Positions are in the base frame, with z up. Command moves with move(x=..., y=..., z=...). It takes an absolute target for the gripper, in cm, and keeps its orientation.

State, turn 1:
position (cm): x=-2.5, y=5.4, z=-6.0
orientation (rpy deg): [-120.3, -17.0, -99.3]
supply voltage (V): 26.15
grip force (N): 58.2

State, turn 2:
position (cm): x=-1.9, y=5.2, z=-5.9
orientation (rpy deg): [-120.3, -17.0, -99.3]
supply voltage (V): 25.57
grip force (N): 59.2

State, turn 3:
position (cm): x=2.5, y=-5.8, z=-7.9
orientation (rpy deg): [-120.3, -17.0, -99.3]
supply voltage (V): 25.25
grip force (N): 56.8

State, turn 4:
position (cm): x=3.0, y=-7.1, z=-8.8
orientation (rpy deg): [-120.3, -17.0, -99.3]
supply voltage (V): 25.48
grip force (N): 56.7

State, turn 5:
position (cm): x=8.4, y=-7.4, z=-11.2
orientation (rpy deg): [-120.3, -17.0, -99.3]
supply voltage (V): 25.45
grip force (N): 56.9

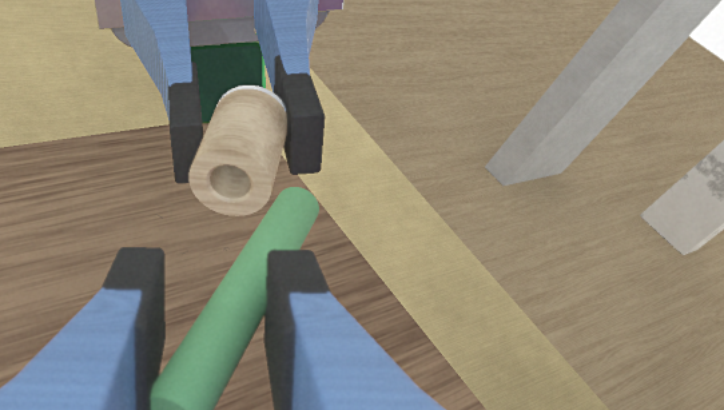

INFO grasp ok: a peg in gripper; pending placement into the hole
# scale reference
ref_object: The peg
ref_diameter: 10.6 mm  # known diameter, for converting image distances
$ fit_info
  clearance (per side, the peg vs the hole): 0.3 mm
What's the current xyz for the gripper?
x=8.4, y=-7.4, z=-11.2
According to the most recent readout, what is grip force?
56.9 N
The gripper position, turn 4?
x=3.0, y=-7.1, z=-8.8
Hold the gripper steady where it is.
move(x=8.4, y=-7.4, z=-11.2)
